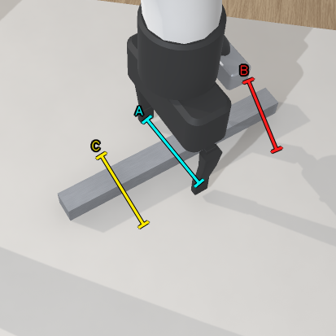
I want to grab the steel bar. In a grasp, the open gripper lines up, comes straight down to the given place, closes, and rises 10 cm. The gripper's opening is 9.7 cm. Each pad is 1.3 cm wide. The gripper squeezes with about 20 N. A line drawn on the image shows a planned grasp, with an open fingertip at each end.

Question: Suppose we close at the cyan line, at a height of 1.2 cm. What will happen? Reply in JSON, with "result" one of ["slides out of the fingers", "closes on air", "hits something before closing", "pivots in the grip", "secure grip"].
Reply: {"result": "secure grip"}
